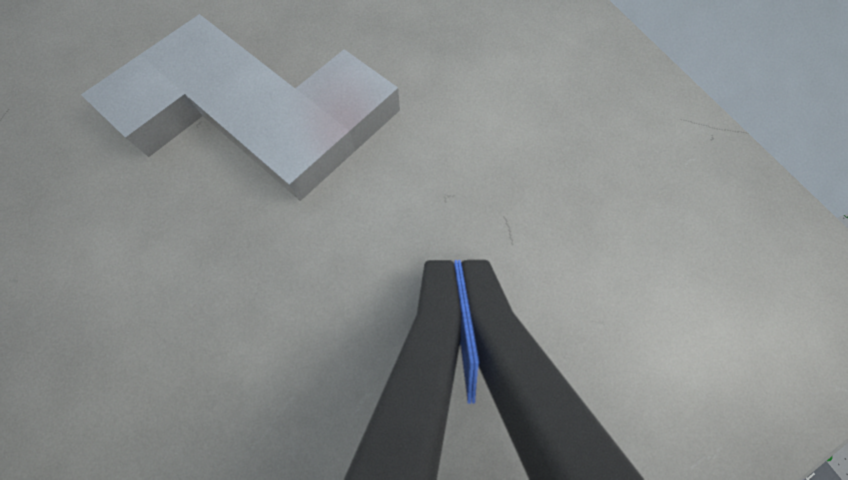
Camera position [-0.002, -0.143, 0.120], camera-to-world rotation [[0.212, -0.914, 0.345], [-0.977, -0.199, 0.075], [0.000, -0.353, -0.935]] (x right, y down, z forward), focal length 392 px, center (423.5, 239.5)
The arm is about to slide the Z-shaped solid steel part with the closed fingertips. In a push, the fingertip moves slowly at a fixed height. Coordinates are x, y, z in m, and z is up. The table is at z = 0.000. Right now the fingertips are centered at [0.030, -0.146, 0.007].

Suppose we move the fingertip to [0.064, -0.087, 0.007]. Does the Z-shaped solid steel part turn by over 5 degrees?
No

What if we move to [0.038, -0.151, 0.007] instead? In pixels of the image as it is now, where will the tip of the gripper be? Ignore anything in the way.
[478, 255]
